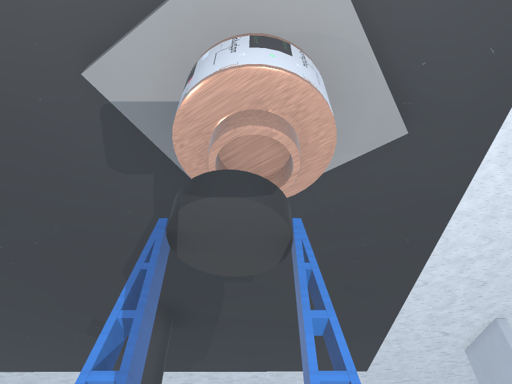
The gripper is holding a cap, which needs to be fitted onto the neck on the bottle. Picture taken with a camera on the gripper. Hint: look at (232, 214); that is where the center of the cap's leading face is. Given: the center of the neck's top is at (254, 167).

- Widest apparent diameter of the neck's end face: 91 px
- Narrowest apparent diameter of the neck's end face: 71 px
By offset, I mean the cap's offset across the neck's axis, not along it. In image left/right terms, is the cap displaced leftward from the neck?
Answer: Yes
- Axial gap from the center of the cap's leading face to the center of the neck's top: 27.9 mm
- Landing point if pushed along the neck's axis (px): (235, 174)
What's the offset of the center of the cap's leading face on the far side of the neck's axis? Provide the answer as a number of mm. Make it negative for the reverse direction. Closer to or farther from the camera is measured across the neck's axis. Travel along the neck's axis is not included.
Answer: 5.2
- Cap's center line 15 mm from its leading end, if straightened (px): (230, 239)
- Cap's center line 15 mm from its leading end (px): (229, 239)
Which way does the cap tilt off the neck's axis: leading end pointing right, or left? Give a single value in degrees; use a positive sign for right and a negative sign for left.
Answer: 1
